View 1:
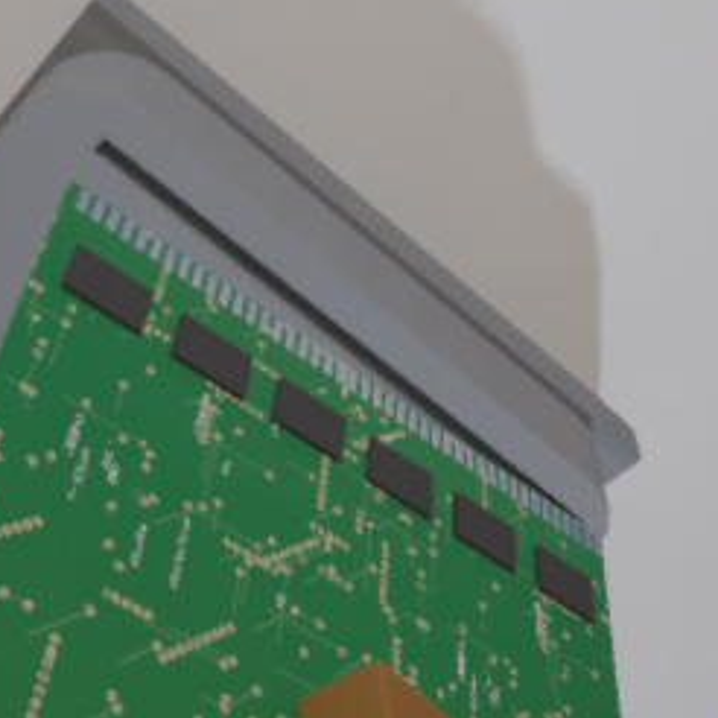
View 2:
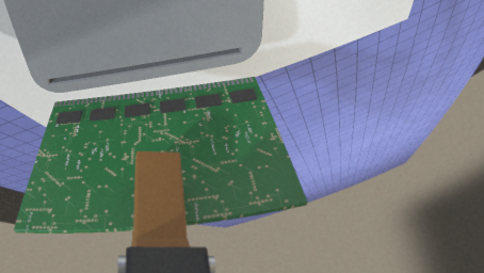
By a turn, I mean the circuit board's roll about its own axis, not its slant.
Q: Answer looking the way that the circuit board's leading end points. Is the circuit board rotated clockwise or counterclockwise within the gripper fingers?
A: counterclockwise
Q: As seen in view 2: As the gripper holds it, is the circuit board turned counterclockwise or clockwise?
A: counterclockwise
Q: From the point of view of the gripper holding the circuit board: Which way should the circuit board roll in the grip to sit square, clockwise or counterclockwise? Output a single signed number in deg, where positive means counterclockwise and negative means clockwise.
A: -12
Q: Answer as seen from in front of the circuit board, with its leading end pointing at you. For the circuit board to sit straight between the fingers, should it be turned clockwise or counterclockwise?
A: counterclockwise
